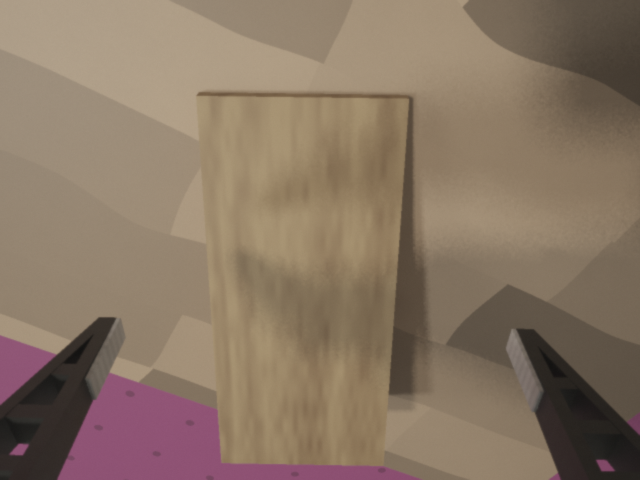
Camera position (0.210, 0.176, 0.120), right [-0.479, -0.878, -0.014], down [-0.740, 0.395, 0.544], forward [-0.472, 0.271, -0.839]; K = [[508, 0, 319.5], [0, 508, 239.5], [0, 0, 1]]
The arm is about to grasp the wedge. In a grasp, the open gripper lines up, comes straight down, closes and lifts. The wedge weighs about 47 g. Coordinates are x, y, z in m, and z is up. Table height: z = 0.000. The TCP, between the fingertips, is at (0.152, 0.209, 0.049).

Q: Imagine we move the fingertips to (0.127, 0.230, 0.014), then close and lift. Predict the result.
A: It's held firmly, and lifts cleanly.
